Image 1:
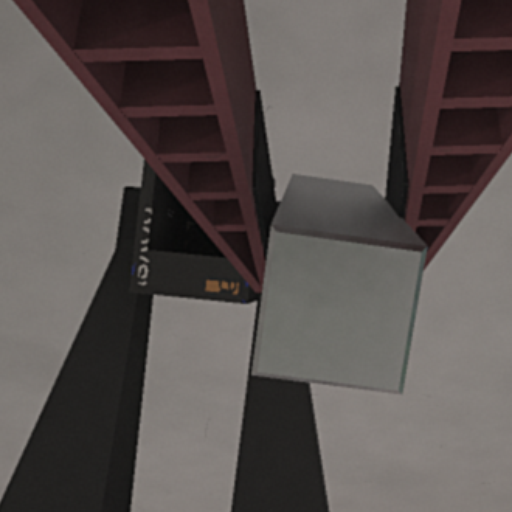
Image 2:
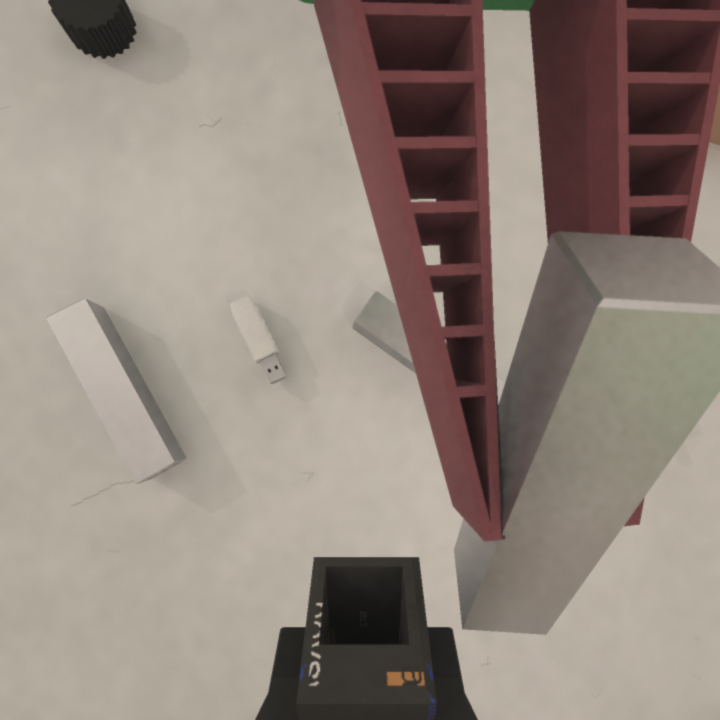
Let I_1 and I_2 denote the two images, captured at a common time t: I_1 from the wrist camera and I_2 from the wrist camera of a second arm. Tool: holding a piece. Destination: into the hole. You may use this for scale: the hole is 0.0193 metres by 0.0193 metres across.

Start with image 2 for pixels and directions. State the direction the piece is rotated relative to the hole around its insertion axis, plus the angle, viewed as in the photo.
clockwise, 2°

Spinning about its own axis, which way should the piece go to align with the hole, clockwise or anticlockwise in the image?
It should go anticlockwise.

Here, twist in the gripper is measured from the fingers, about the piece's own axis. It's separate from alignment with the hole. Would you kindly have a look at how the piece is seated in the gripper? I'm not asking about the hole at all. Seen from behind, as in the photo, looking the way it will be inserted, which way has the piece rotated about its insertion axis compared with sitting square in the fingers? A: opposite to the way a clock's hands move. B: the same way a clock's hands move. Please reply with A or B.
B

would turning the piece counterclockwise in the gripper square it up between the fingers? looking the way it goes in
yes

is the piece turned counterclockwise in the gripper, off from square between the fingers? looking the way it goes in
no

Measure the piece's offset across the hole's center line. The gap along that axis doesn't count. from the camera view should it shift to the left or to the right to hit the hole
to the left

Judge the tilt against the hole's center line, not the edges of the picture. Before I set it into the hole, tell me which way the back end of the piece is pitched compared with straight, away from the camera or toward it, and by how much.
Toward the camera by 11°

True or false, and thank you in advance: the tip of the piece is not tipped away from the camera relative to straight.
False

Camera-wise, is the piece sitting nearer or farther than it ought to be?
farther

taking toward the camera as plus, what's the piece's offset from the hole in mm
-7.7 mm

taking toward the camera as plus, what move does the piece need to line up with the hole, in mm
+7.7 mm

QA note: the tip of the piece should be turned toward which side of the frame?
Right
